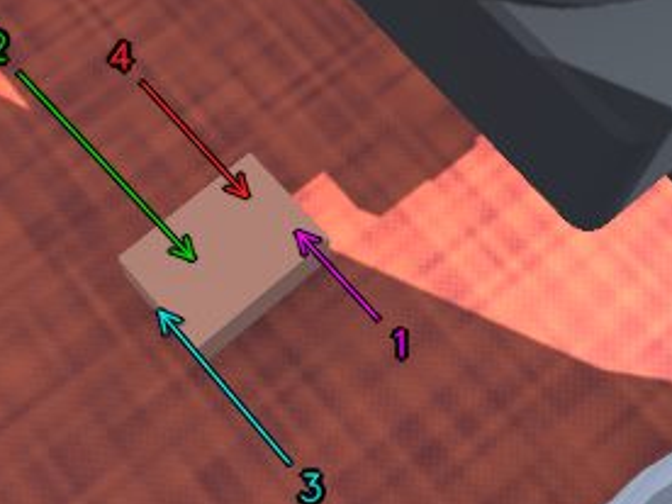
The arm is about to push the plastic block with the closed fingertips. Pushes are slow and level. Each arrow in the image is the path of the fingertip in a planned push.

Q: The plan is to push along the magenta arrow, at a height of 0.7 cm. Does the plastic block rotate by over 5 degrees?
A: Yes.
